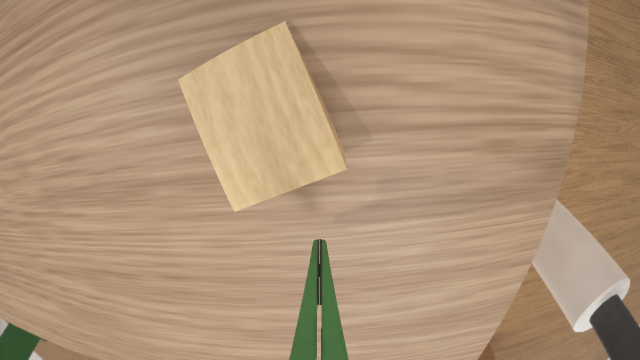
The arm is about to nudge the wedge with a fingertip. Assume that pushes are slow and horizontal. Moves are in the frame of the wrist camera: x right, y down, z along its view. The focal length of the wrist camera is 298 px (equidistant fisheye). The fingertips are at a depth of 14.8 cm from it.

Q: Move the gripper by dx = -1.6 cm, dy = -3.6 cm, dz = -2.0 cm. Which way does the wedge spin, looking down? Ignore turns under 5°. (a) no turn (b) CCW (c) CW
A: a

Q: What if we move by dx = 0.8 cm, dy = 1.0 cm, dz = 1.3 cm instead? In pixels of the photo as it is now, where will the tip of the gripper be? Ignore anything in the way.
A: (334, 255)
